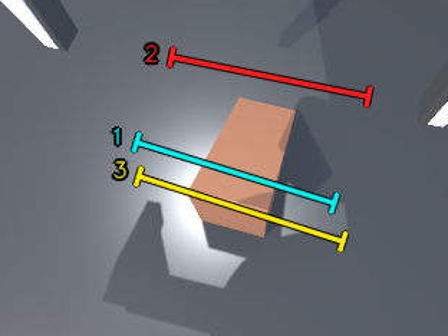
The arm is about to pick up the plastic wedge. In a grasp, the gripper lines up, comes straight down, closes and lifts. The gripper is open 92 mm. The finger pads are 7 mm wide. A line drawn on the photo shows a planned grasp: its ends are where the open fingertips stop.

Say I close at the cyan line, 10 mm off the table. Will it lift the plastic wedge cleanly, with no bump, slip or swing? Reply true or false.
true
